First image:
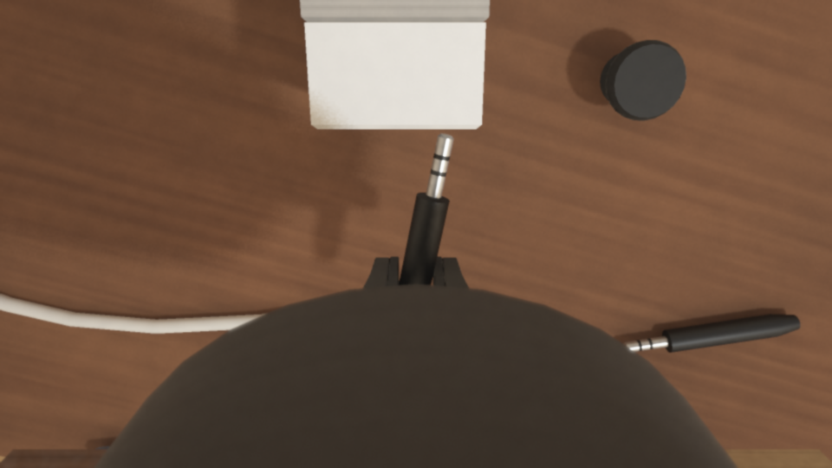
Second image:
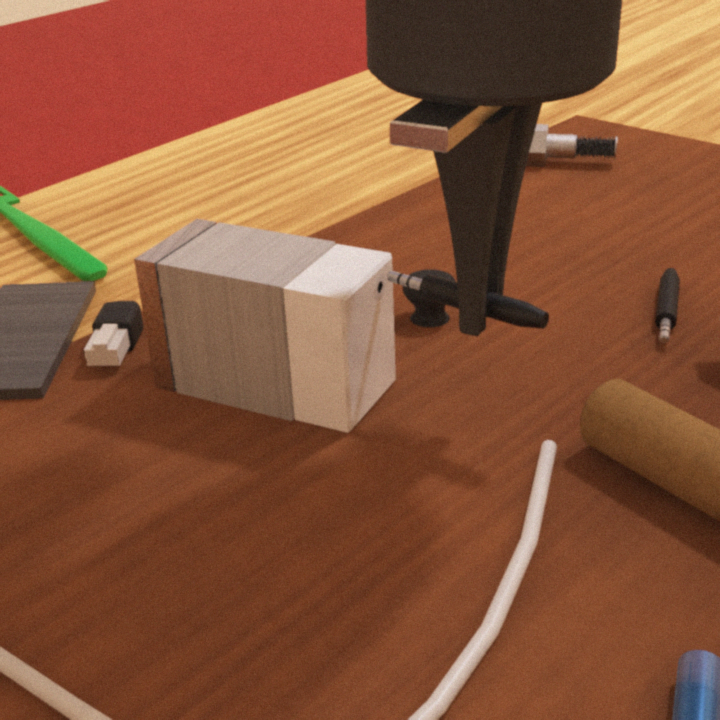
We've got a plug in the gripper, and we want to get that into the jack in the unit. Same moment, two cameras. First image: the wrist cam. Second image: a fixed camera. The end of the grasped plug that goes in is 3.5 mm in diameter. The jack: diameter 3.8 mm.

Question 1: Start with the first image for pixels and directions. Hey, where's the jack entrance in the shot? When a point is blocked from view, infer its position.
(429, 125)

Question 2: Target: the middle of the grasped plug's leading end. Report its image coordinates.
(446, 134)

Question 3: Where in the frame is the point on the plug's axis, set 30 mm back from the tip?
(419, 263)

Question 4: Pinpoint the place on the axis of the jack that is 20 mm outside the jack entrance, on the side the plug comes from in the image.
(429, 213)

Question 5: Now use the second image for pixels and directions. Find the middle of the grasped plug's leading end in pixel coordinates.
(389, 275)

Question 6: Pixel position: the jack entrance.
(380, 287)

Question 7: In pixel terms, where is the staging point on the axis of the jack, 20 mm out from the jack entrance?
(438, 297)

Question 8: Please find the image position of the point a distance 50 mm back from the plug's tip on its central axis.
(529, 316)

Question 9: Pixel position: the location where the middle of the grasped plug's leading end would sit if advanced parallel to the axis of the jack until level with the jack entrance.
(384, 274)

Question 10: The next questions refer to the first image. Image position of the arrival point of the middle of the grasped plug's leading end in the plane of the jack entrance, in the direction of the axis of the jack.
(446, 126)

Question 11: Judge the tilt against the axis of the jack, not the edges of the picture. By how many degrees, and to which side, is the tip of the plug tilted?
11° to the right

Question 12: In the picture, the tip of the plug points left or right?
right

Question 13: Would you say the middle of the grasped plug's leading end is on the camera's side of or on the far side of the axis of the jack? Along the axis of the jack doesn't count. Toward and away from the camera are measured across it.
camera's side

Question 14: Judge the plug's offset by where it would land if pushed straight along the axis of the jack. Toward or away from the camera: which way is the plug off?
Toward the camera

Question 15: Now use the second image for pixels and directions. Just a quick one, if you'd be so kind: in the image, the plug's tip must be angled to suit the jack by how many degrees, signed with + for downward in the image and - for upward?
+5°
